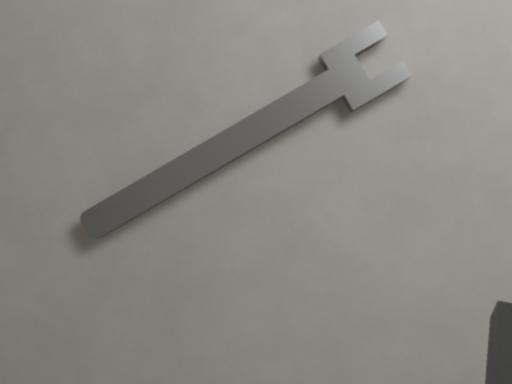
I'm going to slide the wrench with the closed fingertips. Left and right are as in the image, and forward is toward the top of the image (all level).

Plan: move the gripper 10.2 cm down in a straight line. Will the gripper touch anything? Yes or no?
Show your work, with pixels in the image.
Path of the gripper's tip: [502, 308] to [437, 286]
Height above the table: 11.3 cm to 1.1 cm
Nothing is in the way.
Answer: No
